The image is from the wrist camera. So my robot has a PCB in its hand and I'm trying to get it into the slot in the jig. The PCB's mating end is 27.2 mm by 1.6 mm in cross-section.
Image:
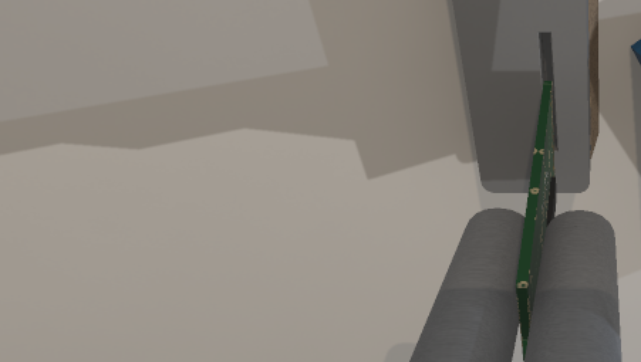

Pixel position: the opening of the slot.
[548, 95]
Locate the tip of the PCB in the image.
[549, 134]
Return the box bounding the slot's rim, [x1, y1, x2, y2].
[538, 32, 557, 151]
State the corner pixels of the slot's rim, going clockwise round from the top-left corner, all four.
[538, 32], [550, 32], [557, 151], [546, 151]
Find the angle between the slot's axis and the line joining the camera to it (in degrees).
31
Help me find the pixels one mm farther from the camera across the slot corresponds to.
4.2
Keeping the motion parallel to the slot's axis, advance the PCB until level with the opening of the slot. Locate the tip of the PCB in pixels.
[550, 129]
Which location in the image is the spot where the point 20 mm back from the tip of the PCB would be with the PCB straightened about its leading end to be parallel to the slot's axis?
[541, 196]
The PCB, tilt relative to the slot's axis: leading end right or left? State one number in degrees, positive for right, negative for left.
-1
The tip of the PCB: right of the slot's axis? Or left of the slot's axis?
right
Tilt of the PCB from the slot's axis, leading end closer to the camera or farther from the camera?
closer
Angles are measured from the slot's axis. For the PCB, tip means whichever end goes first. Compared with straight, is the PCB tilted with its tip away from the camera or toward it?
It's tilted with its tip toward the camera.
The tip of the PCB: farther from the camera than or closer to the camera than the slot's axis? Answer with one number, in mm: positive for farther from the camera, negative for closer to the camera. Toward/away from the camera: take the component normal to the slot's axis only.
8.0
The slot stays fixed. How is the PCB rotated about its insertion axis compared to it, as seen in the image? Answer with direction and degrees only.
clockwise 2 degrees
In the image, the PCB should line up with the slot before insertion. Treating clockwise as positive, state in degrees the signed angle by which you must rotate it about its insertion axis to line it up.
-2°
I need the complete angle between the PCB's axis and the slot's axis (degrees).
4
